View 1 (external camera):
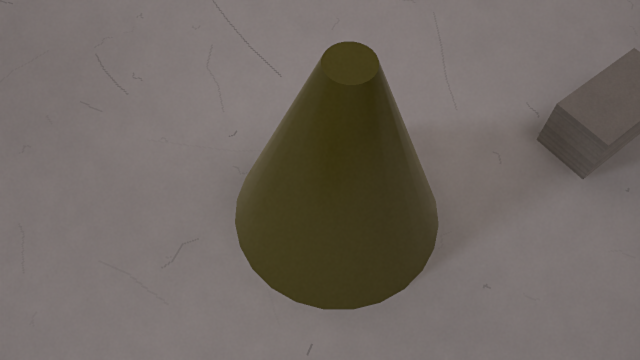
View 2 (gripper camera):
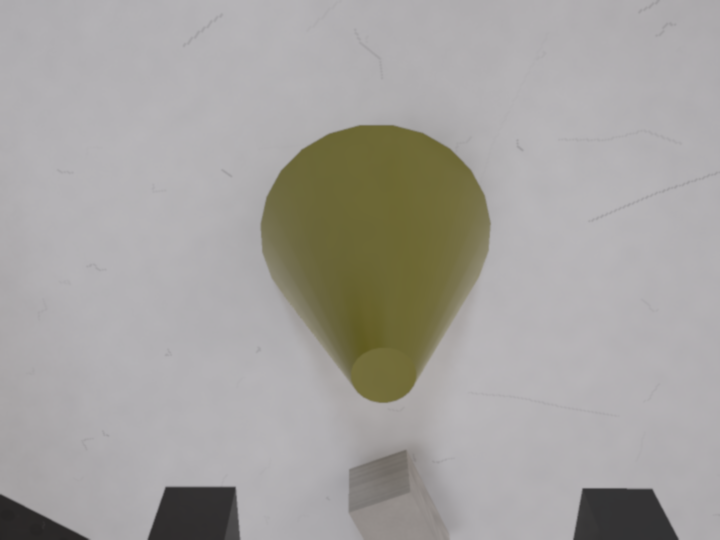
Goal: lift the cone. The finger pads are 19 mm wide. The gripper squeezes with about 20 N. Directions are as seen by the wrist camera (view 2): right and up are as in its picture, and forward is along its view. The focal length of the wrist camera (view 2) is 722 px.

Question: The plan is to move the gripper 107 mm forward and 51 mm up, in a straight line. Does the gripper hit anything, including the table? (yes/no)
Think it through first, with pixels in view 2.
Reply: Path of the gripper's tip: [406, 530] to [382, 234]
Height above the table: 144 mm to 25 mm
After 106 mm, a finger hits the cone at [295, 281].
Answer: yes
